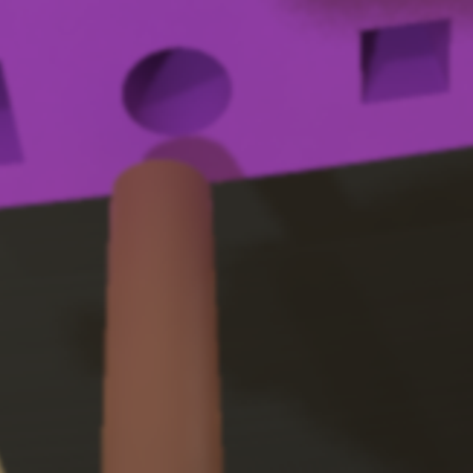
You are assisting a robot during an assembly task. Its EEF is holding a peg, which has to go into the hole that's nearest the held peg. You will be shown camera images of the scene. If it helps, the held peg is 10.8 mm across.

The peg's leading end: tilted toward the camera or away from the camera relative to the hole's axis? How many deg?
Toward, 6°
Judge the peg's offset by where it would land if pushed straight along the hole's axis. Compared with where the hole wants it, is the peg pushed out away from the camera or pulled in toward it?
Pushed out
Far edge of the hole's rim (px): (180, 135)
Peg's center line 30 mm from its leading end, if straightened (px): (179, 407)
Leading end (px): (161, 193)
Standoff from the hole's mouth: 9.1 mm
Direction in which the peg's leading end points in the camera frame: [-0.03, -0.60, 0.80]
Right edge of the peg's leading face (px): (210, 191)
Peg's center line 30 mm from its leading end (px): (161, 427)
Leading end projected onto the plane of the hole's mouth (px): (156, 141)
